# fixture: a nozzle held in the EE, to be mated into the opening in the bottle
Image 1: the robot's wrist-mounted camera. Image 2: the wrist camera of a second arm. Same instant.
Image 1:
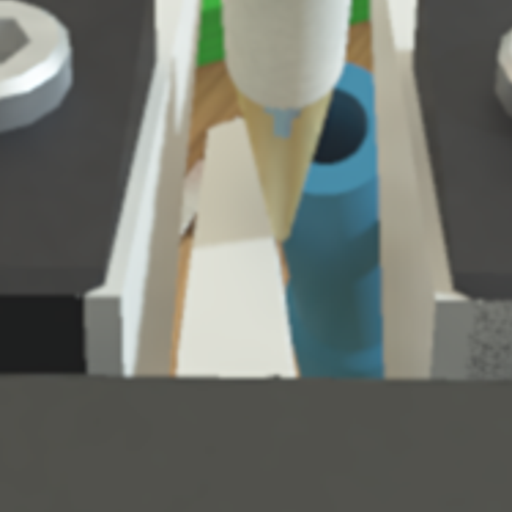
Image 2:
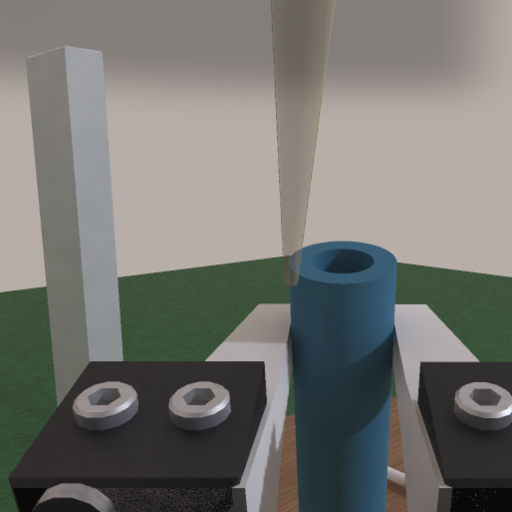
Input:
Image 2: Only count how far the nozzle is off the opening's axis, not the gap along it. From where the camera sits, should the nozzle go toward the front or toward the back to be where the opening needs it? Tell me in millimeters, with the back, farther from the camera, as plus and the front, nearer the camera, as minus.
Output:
+10 mm
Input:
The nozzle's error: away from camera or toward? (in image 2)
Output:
Toward the camera.
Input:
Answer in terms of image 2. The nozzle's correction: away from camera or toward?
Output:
Away from the camera.
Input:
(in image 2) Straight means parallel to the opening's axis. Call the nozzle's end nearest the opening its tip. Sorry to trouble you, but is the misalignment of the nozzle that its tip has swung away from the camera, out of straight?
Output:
Yes
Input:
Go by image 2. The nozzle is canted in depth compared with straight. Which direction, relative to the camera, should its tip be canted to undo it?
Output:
Toward the camera
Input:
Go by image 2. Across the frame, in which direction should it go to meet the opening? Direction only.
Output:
right
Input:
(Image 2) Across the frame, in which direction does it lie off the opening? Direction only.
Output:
left
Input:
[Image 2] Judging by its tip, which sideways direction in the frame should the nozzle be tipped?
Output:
Right
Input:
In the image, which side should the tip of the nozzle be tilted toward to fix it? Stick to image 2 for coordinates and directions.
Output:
Right
